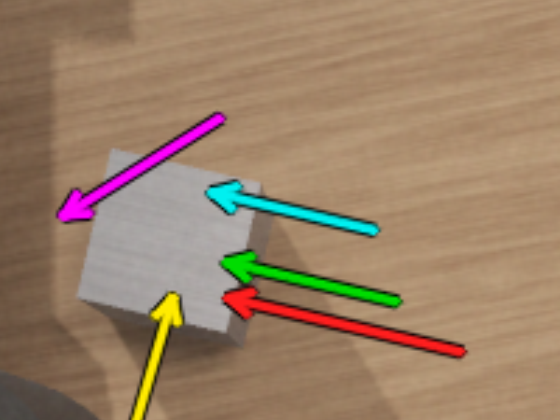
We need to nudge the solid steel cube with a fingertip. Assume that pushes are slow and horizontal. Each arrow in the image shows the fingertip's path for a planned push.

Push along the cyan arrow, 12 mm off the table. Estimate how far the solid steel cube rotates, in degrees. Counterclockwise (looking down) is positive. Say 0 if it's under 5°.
51
